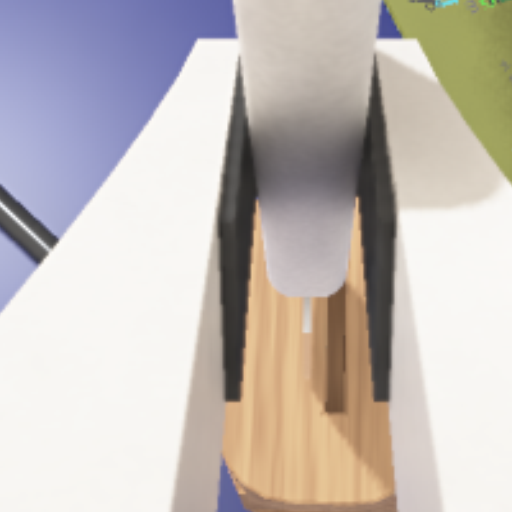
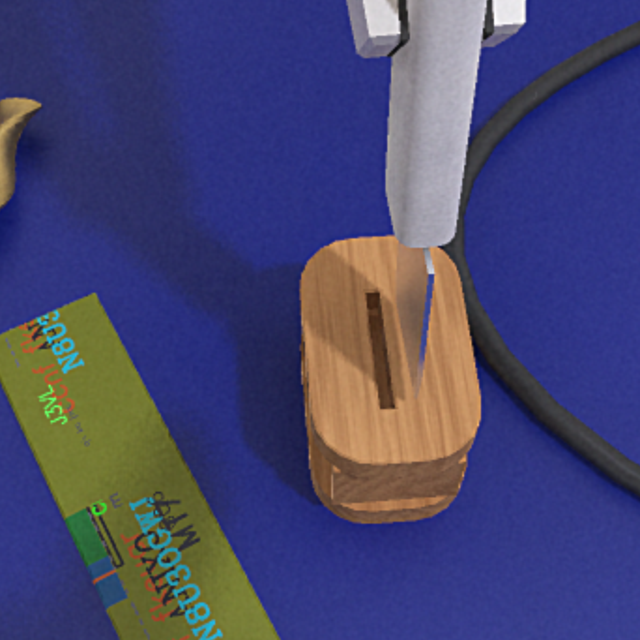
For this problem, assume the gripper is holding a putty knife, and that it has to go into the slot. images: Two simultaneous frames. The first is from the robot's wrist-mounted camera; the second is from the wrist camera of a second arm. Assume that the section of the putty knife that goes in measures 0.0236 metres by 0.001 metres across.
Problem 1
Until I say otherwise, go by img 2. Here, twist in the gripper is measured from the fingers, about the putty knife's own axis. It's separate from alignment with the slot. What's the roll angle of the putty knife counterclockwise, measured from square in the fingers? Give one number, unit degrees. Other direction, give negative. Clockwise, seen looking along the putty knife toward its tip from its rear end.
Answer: 0.0
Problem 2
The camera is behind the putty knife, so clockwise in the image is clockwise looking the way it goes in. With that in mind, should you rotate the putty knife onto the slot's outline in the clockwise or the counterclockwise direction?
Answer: Rotate it in the clockwise direction.
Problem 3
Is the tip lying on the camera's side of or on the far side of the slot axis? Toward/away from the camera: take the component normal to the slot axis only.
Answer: Camera's side
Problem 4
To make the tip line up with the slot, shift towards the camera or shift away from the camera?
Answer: Away
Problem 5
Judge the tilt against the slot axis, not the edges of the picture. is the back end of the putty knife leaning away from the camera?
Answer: yes
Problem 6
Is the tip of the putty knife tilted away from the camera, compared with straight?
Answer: No
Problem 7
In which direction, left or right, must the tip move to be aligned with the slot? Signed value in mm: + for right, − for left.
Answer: -5.0
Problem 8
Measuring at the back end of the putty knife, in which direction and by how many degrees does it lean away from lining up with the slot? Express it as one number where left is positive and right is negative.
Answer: +1.6°
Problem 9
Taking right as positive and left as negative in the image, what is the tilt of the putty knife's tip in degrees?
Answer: 1.6°
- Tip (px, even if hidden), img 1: (307, 307)
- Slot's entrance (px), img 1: (336, 328)
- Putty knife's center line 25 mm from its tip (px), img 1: (307, 264)
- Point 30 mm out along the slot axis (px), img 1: (339, 264)
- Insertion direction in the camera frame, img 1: [0.01, 0.47, 0.88]
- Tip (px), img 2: (406, 349)
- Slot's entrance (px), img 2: (379, 347)
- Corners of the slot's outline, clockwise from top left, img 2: (365, 291), (379, 290), (395, 406), (379, 407)
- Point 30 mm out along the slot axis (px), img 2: (389, 259)
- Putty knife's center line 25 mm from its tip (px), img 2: (413, 268)
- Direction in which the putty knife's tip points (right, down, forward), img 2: [0.01, 0.56, 0.83]
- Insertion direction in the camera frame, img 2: [-0.01, 0.50, 0.87]
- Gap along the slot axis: 2.8 mm
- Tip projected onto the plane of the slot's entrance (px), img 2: (405, 356)
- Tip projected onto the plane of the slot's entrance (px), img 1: (307, 312)
